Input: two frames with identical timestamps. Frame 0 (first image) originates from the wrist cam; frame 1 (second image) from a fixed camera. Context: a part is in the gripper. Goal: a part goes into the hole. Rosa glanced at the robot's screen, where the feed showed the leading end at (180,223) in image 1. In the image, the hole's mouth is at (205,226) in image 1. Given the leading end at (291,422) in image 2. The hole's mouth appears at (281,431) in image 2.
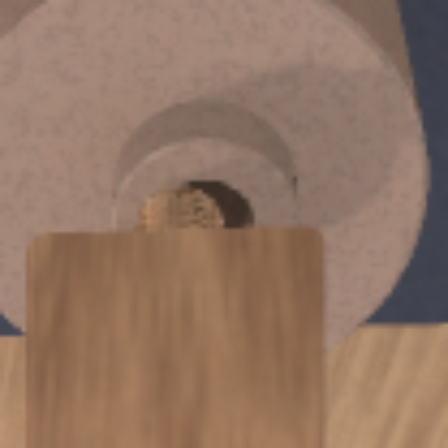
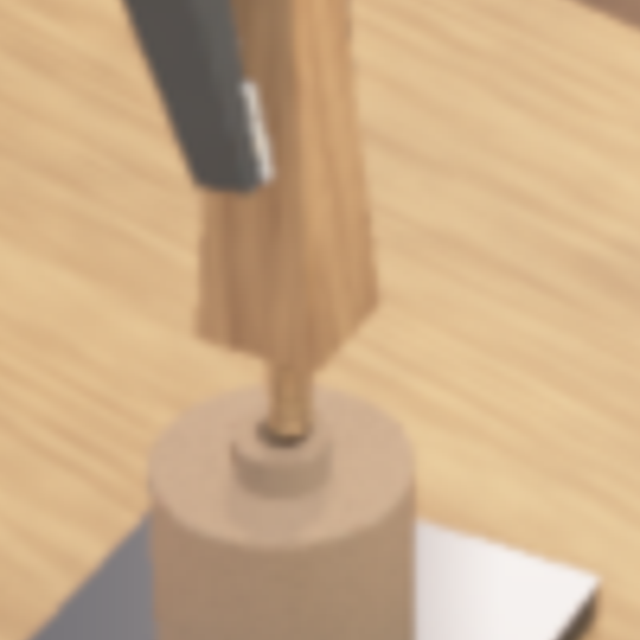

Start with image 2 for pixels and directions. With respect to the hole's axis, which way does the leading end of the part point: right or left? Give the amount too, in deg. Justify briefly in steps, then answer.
Leading end at (291,422)
50 mm back along its center line: (283,174)
If it were straight, that would be at (284,172)
The difference has a component of 1.2 px left
At about 6.25 px/mm, that's 1.2 / 6.25 = 0.2 mm
Its rear end leans asin(0.2 / 50) = 0° that way
Answer: 0°
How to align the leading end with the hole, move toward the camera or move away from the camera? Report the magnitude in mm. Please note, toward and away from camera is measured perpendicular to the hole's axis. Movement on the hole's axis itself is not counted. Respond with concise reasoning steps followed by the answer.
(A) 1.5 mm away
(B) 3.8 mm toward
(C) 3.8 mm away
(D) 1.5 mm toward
Image 2: leading end at (291,422), hole at (281,431)
Image 1: leading end at (180,223), hole at (205,226)
Let g be the gap along the axis, d the offset away from image 2's camera, and s the offset to the right in image 2
s ≈ 1.7 mm
In image 2 it looks 1.3 mm out along the axis: 0.8 g + 0.6 d = 1.3
In image 1 it looks -2.2 mm across the axis (right is positive): -0.85 d - 0.52 s = -2.2
Solving: g = 0.5 mm, d = 1.5 mm
Answer: D
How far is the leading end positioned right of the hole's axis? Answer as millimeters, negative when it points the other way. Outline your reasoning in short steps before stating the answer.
Leading end at (291,422), hole at (281,431)
Gap along the axis ≈ 0.5 mm
Pushed straight in, it lands at (291,425)
Its miss has a component of 10.0 px right
Scale that way ≈ 6.01 px/mm
Offset = 10.0 / 6.01 = 1.7 mm
Answer: 1.7
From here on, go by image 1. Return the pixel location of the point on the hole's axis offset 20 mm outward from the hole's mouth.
(205,349)
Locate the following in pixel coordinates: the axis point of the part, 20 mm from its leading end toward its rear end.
(180,347)
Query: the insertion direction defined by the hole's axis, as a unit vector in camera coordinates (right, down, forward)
[0.01, -0.64, 0.77]
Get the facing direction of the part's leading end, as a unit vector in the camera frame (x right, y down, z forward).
[0.00, -0.64, 0.77]
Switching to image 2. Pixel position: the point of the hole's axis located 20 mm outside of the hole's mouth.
(279,333)
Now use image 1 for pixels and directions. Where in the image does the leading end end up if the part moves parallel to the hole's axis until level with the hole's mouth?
(180,221)
